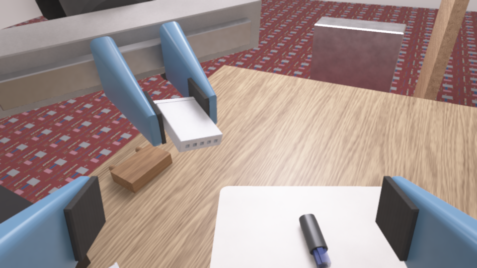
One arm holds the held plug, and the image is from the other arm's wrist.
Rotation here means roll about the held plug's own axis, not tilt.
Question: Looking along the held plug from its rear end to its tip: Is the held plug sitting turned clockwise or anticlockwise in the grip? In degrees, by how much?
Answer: anticlockwise, 14°
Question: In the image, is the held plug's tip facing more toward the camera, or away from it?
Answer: toward
